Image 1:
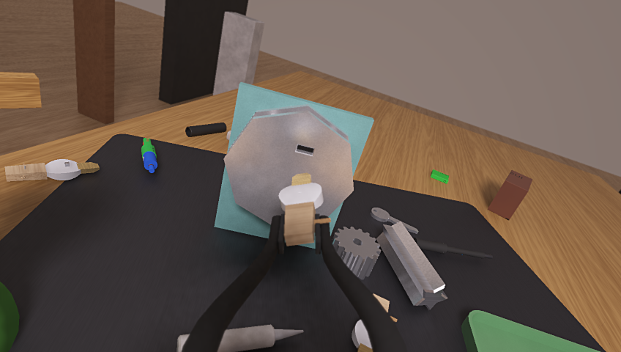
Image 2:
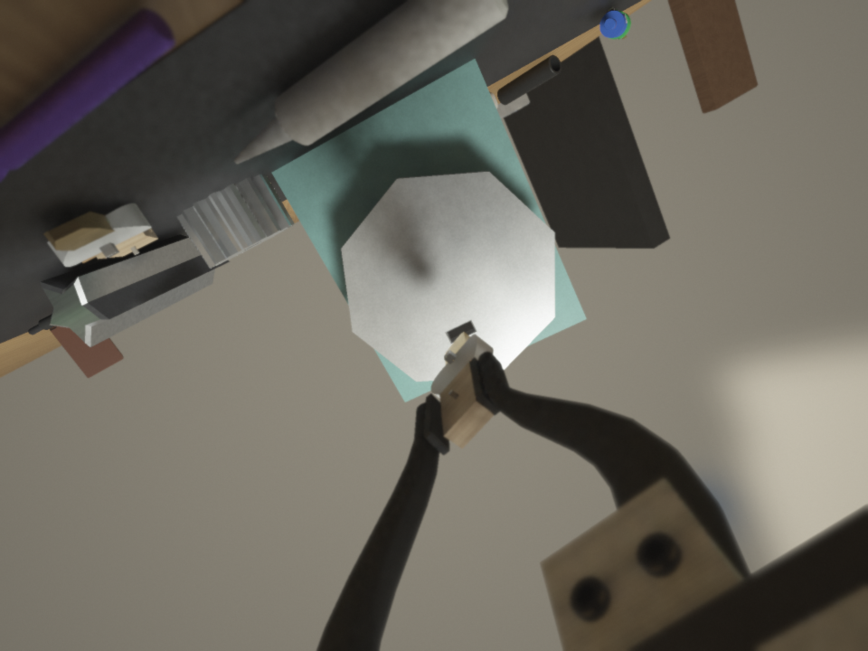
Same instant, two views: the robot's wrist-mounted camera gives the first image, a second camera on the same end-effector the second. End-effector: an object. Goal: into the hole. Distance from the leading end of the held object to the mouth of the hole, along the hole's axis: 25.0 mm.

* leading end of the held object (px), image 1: [302, 175]
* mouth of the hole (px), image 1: [305, 150]
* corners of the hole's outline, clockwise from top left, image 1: [297, 144], [314, 149], [312, 155], [296, 151]
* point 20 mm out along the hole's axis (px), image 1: [304, 163]
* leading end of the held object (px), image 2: [458, 341]
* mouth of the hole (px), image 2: [460, 331]
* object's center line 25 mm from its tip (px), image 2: [461, 369]
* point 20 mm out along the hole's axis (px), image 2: [463, 349]
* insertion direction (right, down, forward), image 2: [0.00, -0.31, 0.95]
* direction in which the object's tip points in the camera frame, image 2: [0.00, -0.31, 0.95]
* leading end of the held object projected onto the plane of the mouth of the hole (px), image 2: [455, 320]
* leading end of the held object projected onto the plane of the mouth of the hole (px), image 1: [303, 157]

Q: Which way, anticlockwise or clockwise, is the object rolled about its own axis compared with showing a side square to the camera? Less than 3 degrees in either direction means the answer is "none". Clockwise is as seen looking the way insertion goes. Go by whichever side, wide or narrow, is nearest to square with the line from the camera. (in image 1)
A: anticlockwise

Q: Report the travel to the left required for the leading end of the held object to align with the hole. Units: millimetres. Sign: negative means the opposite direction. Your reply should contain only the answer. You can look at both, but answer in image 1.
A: -1

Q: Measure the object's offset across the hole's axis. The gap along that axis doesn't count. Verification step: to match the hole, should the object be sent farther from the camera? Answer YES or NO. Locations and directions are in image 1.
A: NO

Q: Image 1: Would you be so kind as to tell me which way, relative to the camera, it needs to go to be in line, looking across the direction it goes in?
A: Toward the camera

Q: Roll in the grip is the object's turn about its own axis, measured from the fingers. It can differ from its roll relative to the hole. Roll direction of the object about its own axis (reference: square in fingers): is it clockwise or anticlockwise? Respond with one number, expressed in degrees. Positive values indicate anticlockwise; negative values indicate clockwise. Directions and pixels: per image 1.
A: +9

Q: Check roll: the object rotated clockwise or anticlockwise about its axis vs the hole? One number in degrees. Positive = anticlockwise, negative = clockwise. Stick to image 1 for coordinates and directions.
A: +24

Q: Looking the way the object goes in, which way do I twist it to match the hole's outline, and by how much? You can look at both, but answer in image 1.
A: Clockwise, 24°
